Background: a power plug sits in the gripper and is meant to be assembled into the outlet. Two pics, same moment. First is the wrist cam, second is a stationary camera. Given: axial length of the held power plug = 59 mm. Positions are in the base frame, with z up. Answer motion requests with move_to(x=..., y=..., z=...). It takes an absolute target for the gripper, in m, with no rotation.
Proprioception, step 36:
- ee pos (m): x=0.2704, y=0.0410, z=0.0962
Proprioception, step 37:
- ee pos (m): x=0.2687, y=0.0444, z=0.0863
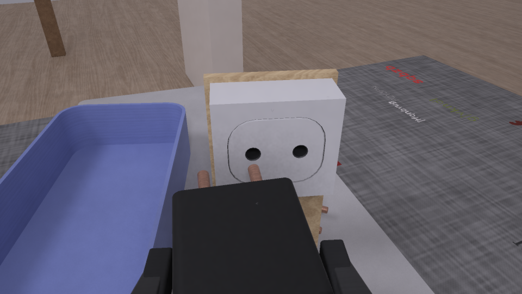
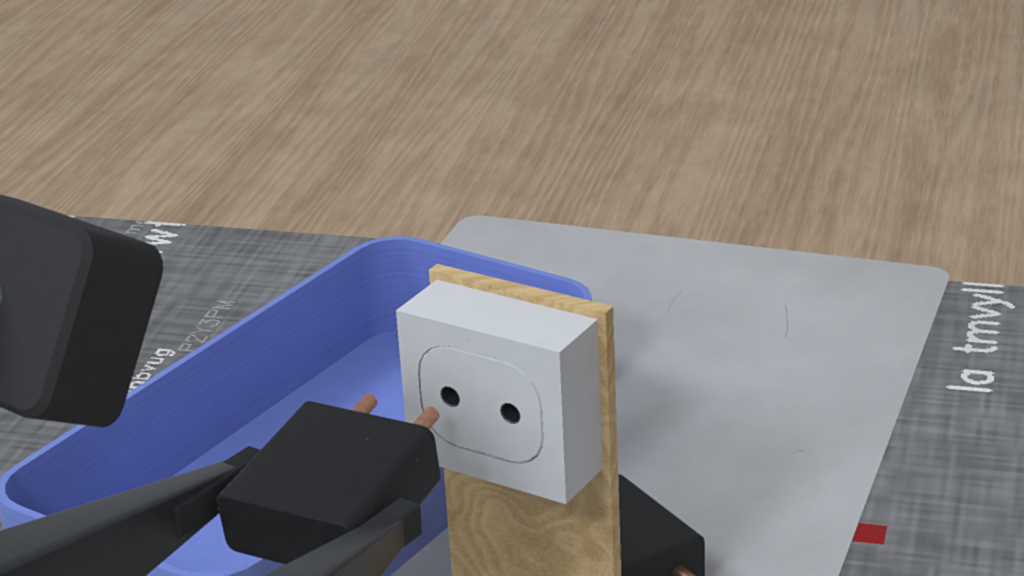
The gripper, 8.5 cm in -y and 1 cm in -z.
move_to(x=0.2687, y=-0.0406, z=0.0763)
